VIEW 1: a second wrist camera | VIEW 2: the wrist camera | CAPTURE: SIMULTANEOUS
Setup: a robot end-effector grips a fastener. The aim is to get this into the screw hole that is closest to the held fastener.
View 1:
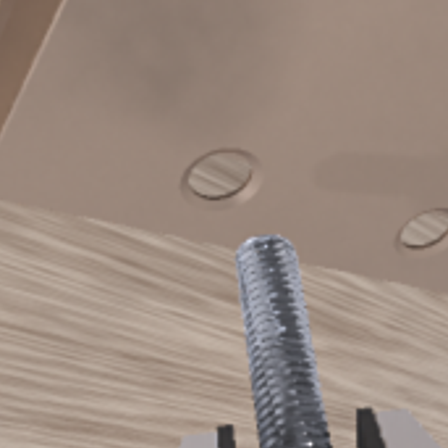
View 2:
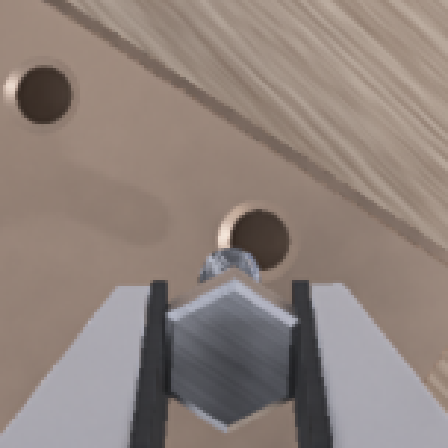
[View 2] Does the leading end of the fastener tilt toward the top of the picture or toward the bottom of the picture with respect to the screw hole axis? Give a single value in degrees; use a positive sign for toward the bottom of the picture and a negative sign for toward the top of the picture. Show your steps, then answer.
Leading end at [230, 275]
50 mm back along its center line: [230, 357]
If it were straight, that would be at [174, 349]
The difference has a component of 7.9 px toward the bottom of the picture
At about 8.72 px/mm, that's 7.9 / 8.72 = 0.9 mm
Its rear end leans asin(0.9 / 50) = 1° that way, so its leading end points toward the top of the picture
Answer: -1

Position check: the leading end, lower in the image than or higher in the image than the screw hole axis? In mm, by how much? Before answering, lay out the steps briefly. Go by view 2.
Leading end at [230, 275], screw hole at [258, 241]
Gap along the axis ≈ 20.6 mm
Pushed straight in, it lands at [244, 257]
Its miss has a component of 16.0 px toward the bottom of the picture
Scale that way ≈ 5.38 px/mm
Offset = 16.0 / 5.38 = 3.0 mm
Answer: Lower, 3.0 mm

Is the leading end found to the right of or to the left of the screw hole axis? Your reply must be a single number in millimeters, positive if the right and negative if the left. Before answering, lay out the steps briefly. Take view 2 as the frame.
Leading end at [230, 275], screw hole at [258, 241]
Gap along the axis ≈ 20.6 mm
Pushed straight in, it lands at [244, 257]
Its miss has a component of 14.3 px to the left
Scale that way ≈ 5.28 px/mm
Offset = 14.3 / 5.28 = 2.7 mm
Answer: -2.7

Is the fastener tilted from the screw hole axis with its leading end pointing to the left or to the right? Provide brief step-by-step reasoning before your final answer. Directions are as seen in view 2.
Leading end at [230, 275]
50 mm back along its center line: [230, 357]
If it were straight, that would be at [174, 349]
The difference has a component of 55.9 px to the right
At about 8.44 px/mm, that's 55.9 / 8.44 = 6.6 mm
Its rear end leans asin(6.6 / 50) = 8° that way, so its leading end points to the left
Answer: Left
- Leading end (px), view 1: [265, 253]
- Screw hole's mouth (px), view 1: [222, 180]
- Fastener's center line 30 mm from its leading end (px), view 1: [290, 417]
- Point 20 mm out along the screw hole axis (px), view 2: [246, 257]
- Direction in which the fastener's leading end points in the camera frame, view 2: [-0.01, 0.06, 1.00]
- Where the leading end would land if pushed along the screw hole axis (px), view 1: [236, 165]

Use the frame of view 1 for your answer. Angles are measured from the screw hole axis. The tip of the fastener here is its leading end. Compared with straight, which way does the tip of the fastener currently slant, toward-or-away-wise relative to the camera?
Away from the camera
